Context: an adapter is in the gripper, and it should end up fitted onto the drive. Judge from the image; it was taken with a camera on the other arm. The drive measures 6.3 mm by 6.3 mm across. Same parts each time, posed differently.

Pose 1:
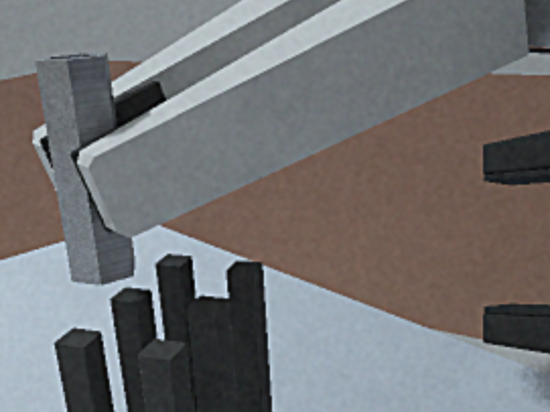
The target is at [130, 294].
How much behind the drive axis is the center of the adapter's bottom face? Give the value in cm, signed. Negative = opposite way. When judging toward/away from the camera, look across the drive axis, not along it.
-0.70
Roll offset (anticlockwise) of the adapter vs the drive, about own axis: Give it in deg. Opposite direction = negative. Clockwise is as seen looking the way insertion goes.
-33
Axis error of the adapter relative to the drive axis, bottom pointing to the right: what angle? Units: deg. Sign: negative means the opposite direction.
0

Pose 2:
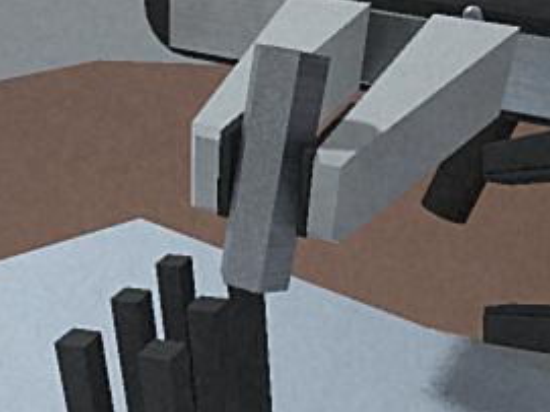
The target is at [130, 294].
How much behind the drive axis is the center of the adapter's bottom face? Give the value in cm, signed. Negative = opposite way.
-2.13
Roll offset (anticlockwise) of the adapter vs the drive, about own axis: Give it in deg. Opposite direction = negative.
-31
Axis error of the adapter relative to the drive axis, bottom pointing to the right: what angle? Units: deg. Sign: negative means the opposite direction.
-13

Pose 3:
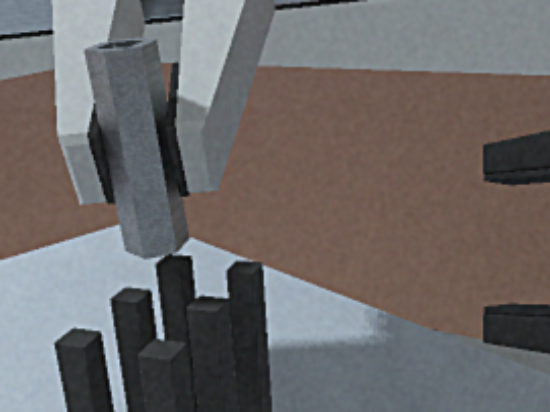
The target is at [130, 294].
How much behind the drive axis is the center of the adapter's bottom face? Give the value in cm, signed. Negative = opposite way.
+0.19
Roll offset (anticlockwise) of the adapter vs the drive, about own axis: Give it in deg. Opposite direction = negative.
+4
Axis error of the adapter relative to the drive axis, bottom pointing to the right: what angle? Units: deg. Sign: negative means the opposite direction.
+3

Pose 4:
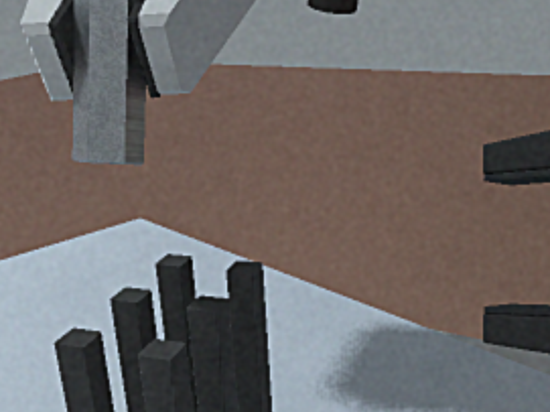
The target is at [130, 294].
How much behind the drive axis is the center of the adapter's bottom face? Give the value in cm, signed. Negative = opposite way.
-0.13
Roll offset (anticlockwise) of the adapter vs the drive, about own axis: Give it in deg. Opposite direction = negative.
-2
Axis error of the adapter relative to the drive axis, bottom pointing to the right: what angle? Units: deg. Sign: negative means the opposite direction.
-9

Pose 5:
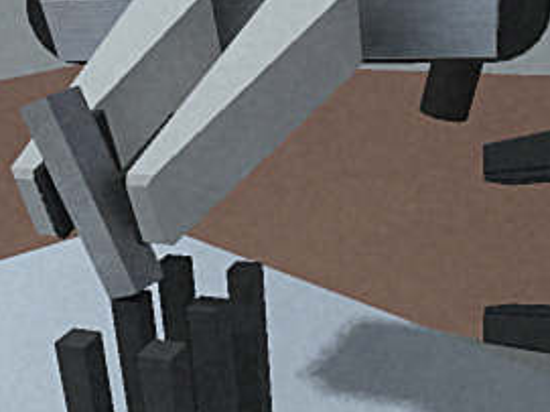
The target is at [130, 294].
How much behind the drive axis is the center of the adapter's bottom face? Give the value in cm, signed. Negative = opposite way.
-0.10
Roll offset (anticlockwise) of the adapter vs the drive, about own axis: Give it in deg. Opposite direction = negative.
+32
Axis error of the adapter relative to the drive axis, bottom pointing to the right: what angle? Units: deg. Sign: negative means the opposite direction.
+16

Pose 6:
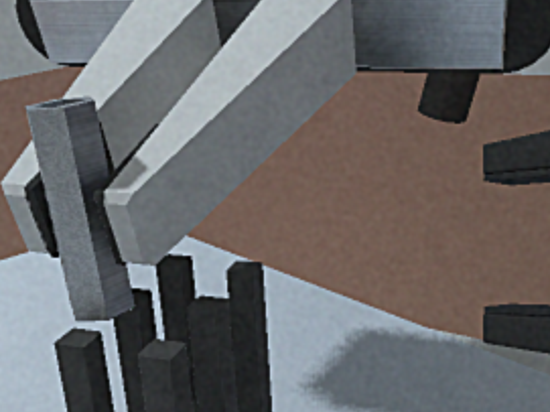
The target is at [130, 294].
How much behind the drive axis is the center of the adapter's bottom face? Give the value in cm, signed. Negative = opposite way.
-0.61
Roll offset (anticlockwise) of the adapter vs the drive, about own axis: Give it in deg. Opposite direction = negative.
-19
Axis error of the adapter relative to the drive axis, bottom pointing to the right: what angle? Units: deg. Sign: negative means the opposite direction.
+3

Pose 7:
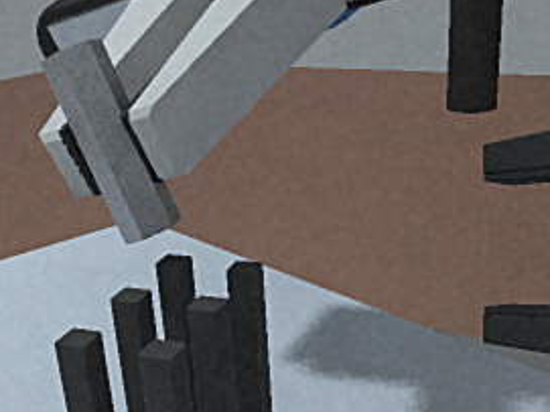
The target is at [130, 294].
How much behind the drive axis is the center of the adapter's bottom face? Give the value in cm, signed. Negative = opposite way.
+0.96
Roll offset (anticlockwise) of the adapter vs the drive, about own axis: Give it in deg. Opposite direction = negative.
+11
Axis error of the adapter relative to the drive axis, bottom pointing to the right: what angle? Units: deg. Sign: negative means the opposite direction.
+17

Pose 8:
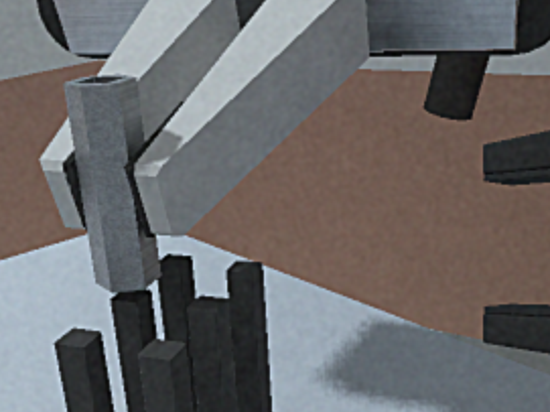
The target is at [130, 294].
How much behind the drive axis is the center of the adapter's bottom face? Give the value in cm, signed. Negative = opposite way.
0.00
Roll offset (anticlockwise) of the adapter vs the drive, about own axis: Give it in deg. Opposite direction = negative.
0
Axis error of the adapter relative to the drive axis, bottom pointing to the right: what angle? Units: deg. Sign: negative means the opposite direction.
0
